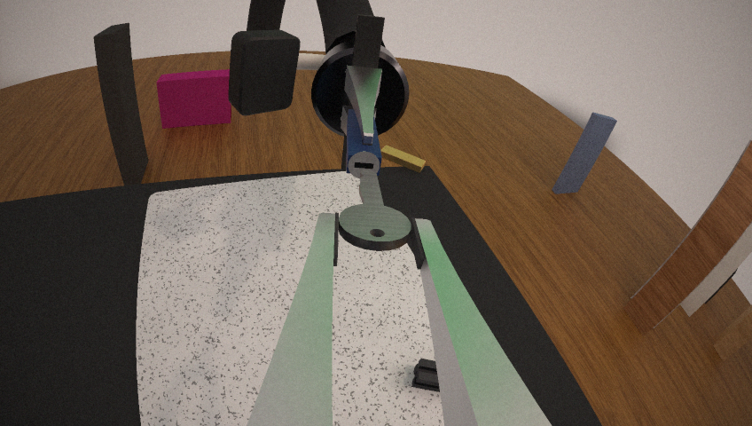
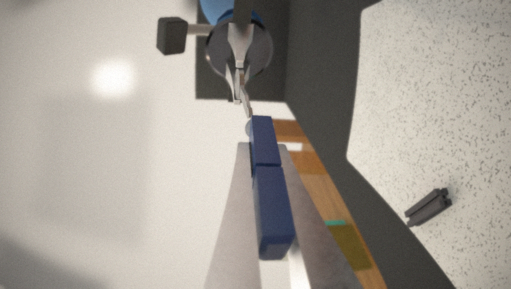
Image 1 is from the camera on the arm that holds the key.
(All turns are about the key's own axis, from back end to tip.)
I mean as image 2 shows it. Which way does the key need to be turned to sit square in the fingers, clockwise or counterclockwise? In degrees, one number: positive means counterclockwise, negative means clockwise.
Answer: 0
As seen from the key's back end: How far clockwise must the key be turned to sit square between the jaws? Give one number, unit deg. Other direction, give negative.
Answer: 0
